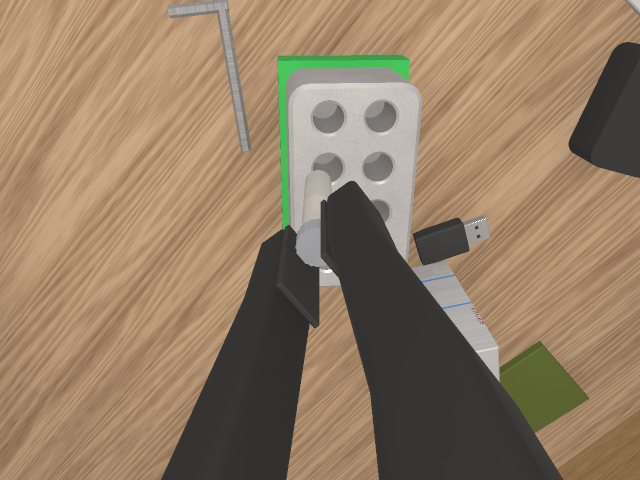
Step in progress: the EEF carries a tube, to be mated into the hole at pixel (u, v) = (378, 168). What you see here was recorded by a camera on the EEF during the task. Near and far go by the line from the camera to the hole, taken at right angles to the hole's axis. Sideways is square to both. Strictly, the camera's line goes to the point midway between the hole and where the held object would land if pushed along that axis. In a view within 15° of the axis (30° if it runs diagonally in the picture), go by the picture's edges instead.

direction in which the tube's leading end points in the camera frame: [0.00, -0.43, 0.90]
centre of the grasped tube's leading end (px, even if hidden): (318, 181)
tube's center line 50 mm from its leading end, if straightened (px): (332, 245)
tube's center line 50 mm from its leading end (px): (317, 241)
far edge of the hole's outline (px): (383, 181)
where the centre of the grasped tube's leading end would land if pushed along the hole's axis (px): (315, 171)
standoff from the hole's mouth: 11 mm
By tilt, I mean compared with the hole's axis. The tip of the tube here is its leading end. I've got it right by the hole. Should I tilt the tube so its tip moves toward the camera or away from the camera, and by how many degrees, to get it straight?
Tip toward the camera, 3°
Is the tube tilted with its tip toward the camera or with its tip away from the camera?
It's tilted 3° with its tip away from the camera.
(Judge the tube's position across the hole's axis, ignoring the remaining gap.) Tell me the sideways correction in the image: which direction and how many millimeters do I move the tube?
Right, 23 mm
